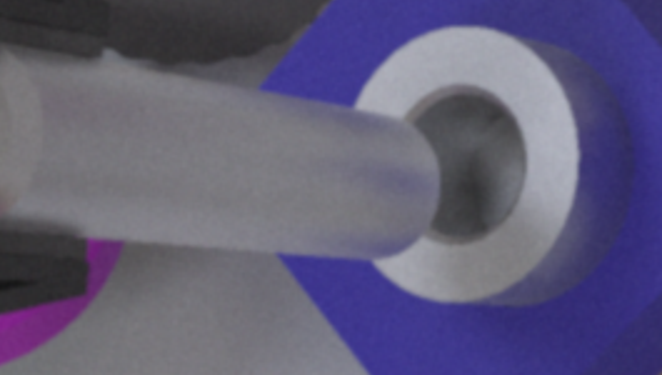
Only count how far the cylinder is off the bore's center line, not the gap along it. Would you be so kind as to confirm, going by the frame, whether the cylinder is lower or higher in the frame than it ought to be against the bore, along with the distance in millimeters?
Lower, 3 mm

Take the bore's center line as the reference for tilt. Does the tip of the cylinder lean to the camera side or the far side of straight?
It leans to the far side, by 4.2°.

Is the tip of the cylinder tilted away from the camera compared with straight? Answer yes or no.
yes

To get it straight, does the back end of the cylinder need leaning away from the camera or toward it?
Away from the camera
